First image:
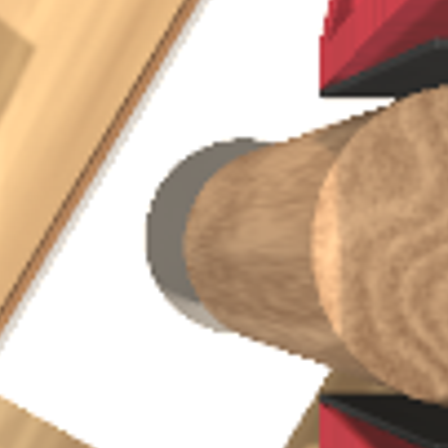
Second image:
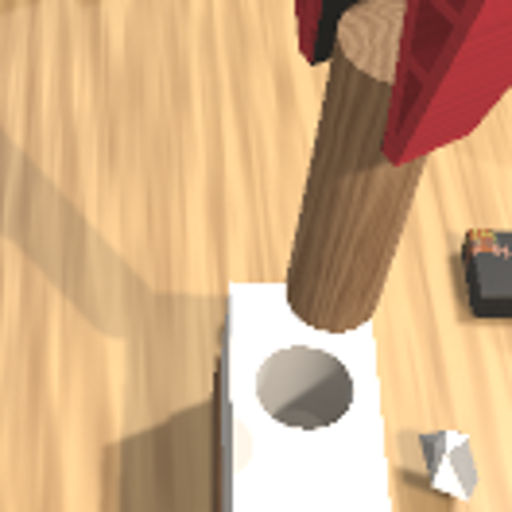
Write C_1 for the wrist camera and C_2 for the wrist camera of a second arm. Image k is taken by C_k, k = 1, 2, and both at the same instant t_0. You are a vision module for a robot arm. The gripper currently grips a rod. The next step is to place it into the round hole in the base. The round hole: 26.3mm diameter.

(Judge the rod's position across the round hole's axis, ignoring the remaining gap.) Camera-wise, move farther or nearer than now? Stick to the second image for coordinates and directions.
Farther
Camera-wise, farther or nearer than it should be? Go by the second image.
Nearer
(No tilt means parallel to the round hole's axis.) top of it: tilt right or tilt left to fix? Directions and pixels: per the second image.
left
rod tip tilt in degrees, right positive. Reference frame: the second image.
-2
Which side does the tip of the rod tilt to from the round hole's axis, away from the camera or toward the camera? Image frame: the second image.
Away
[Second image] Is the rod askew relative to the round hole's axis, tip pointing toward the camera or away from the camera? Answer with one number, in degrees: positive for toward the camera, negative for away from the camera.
-6
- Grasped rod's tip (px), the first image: [283, 246]
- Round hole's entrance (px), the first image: [243, 237]
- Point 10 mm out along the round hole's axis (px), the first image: [250, 244]
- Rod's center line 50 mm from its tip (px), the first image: [374, 246]
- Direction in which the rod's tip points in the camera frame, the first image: [-0.19, 0.00, 0.98]
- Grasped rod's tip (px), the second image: [331, 292]
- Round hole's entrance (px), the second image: [304, 386]
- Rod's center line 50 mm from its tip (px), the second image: [368, 156]
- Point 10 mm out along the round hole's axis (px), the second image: [309, 365]
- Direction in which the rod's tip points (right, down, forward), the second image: [-0.06, 0.53, 0.85]
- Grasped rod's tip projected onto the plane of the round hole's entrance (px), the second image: [308, 395]
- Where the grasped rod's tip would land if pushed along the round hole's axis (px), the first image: [249, 216]
